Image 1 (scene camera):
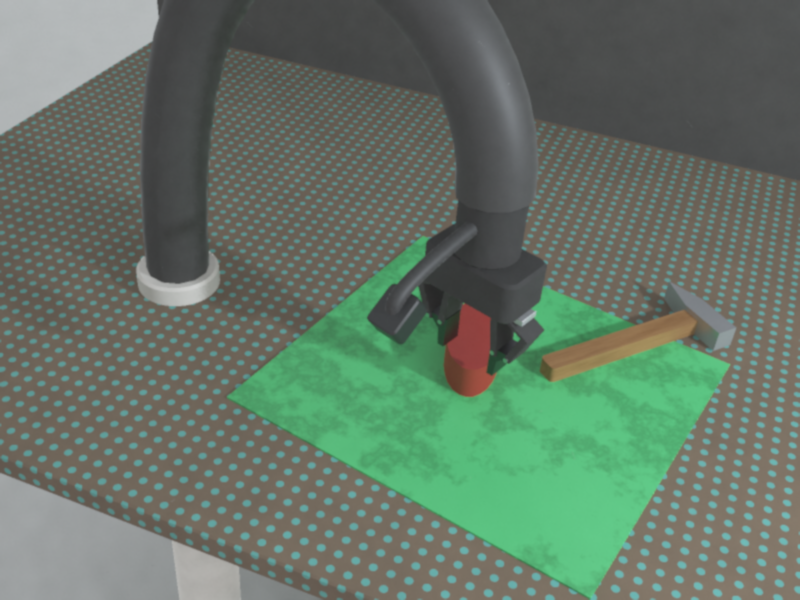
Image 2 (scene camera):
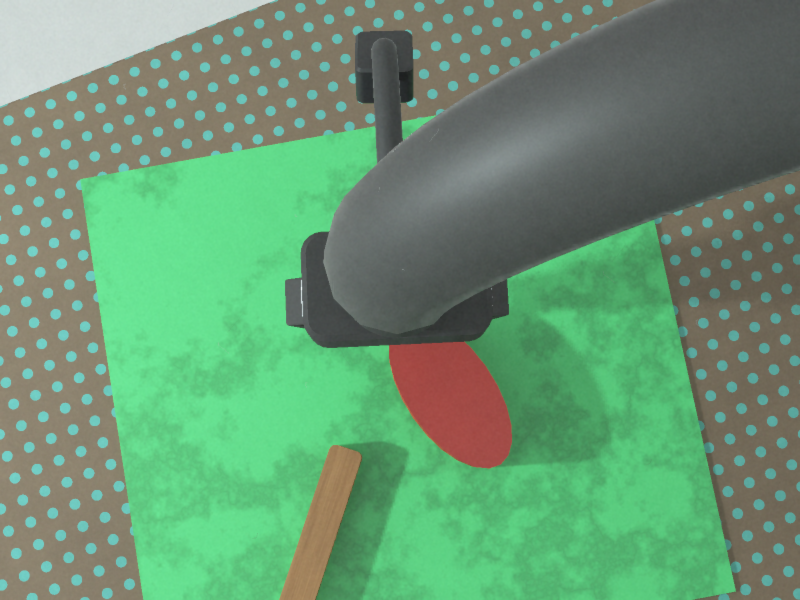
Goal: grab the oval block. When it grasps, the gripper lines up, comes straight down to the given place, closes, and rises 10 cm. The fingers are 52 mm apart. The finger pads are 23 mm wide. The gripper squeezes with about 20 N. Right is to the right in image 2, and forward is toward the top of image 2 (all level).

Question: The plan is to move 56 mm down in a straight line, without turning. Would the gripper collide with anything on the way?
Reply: Yes
